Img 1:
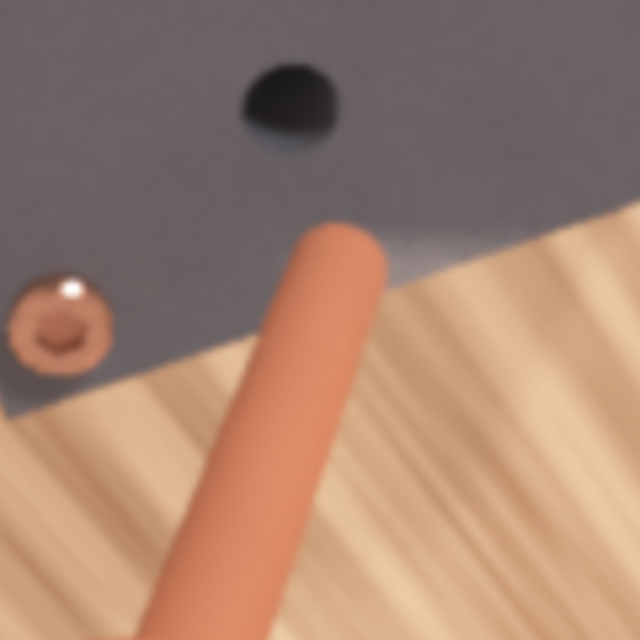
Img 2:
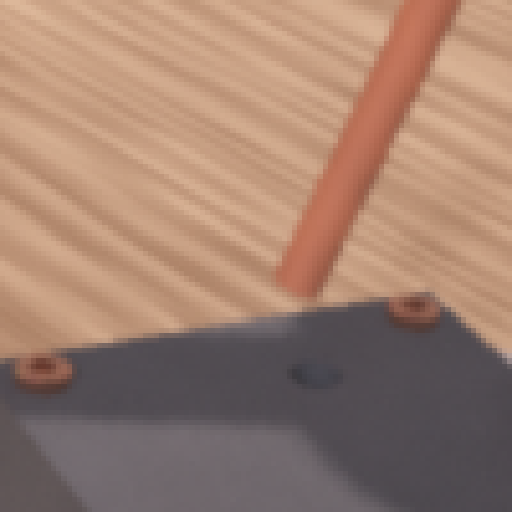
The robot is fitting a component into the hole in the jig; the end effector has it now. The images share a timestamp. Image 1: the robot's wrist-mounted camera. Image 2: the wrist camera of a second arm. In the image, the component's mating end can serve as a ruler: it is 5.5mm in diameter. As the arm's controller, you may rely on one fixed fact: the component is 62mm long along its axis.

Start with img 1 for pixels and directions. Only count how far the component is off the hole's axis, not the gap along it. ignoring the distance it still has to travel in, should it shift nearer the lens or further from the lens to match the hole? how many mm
nearer the lens, 7 mm
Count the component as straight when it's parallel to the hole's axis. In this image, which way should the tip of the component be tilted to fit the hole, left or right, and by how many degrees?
Left, 17.5 degrees
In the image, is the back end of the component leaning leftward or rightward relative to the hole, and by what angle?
Leftward, 17.5°
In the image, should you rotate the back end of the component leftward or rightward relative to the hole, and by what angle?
Rightward, 17.5°
